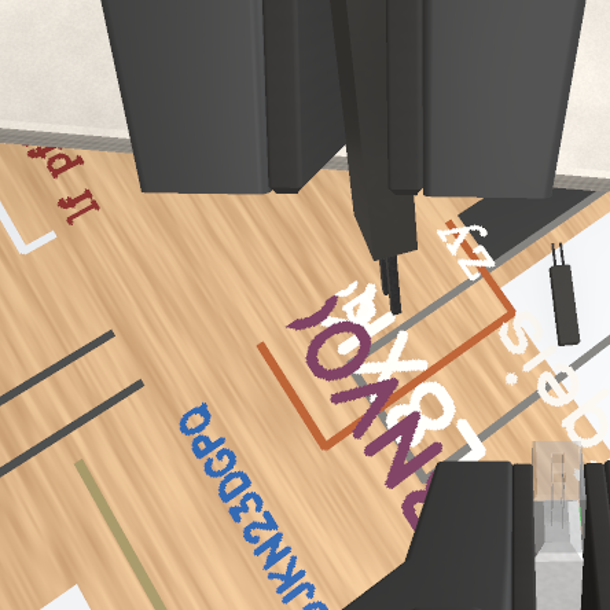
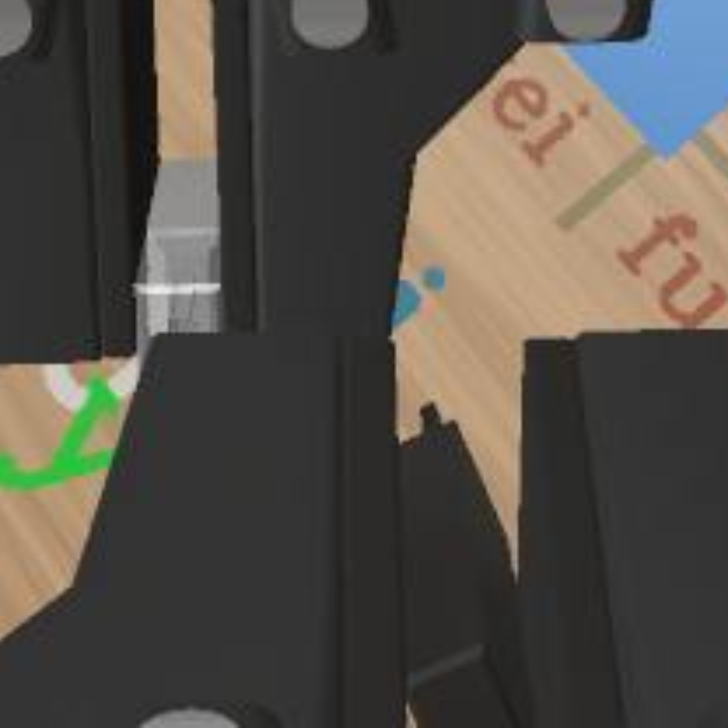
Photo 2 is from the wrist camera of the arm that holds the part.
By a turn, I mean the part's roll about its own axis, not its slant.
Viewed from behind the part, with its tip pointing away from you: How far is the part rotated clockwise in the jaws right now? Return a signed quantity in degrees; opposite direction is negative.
-23.6
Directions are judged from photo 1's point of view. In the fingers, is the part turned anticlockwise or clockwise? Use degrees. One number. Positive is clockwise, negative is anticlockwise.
-23.6
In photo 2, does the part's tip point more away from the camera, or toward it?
away
